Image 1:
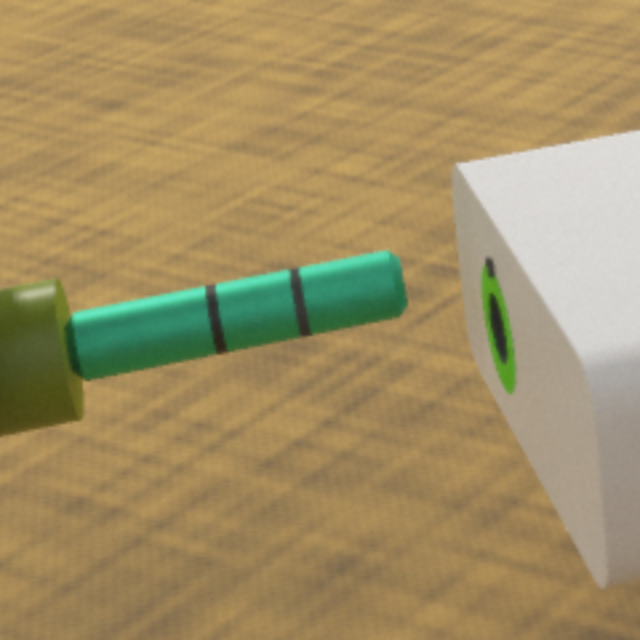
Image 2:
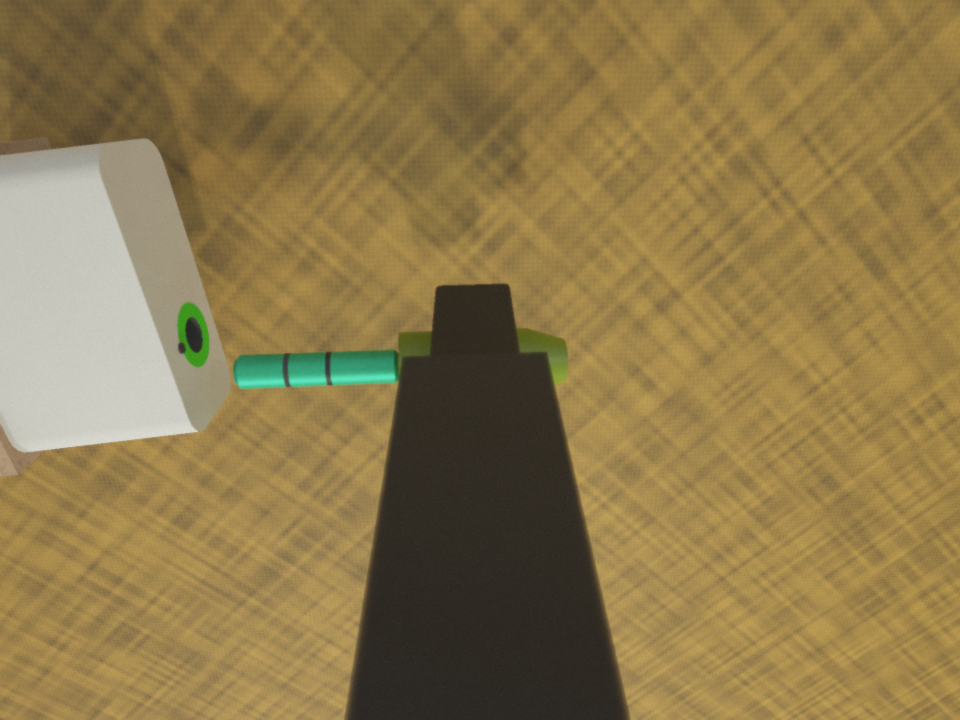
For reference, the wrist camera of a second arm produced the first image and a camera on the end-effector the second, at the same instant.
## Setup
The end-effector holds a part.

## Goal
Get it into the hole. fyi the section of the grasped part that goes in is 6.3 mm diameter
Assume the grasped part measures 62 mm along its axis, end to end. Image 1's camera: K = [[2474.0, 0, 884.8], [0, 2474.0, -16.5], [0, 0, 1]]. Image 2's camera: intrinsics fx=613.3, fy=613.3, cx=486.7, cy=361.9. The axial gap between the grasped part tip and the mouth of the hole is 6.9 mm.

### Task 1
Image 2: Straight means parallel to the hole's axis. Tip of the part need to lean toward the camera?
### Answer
No

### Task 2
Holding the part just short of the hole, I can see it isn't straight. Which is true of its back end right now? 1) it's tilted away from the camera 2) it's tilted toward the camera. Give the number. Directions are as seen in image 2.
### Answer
1

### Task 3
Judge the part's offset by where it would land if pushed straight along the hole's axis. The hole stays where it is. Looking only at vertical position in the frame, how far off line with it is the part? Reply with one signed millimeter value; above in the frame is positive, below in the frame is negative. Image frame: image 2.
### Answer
-7.7 mm

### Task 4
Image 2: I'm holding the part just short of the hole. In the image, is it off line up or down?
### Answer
down

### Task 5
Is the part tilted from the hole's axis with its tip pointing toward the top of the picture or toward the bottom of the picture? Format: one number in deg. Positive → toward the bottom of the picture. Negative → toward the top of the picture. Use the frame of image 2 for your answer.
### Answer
-5.0
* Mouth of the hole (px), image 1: [498, 328]
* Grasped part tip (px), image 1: [404, 281]
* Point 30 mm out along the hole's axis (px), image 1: [162, 398]
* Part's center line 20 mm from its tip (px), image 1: [183, 326]
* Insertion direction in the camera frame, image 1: [0.92, -0.16, 0.35]
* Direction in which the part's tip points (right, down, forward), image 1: [0.96, -0.17, 0.23]
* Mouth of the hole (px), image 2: [194, 334]
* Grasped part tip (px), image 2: [236, 372]
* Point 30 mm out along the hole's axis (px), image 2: [355, 315]
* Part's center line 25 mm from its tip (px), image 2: [373, 366]
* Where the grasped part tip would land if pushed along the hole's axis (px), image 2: [199, 376]
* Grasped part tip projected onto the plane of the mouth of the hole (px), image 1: [477, 267]

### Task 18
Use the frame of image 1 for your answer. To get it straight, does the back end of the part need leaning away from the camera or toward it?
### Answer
Toward the camera

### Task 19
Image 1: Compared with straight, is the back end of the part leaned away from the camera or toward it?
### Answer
Away from the camera

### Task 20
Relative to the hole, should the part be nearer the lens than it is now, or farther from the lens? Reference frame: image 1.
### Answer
Nearer

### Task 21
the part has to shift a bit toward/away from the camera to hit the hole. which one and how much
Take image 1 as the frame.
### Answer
toward, 4.9 mm
